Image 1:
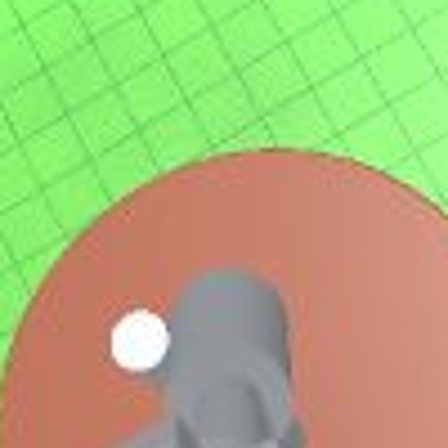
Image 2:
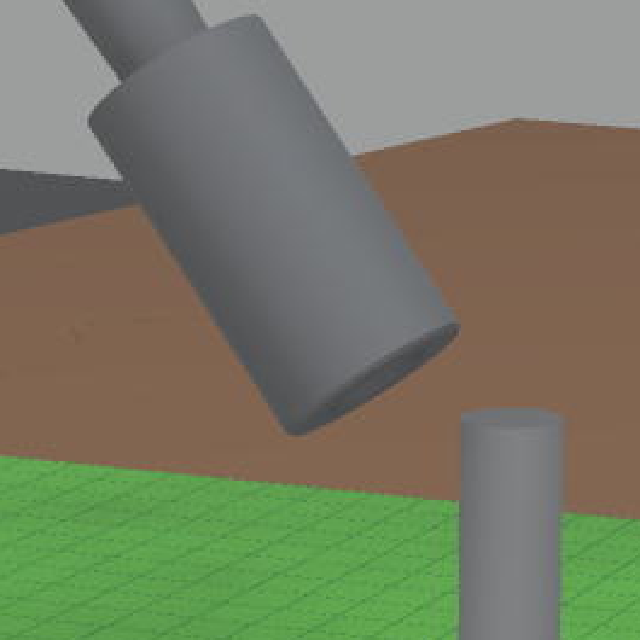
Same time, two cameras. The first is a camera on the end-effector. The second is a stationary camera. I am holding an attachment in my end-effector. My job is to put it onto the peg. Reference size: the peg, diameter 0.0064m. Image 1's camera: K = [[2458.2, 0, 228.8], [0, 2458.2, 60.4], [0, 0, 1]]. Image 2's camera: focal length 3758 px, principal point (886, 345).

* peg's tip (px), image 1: (139, 341)
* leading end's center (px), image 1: (228, 322)
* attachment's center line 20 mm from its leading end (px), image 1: (228, 395)
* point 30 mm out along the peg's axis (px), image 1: (36, 269)
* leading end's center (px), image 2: (376, 382)
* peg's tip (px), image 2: (512, 418)
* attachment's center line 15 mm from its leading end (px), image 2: (240, 173)
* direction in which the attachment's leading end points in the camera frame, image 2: [0.55, 0.83, -0.06]
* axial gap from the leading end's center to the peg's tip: 0.36 cm
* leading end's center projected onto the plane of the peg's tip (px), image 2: (376, 442)
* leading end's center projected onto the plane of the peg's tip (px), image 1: (238, 330)
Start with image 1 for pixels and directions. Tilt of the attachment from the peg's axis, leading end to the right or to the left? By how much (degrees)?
14° left
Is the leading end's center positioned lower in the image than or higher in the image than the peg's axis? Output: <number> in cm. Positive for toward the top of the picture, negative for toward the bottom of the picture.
0.03
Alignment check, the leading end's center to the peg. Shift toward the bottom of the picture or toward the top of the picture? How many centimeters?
0.03 cm down
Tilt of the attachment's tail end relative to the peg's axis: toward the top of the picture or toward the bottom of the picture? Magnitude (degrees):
34° down
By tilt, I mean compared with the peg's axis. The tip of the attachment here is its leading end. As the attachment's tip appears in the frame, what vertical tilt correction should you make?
Tip tilted down
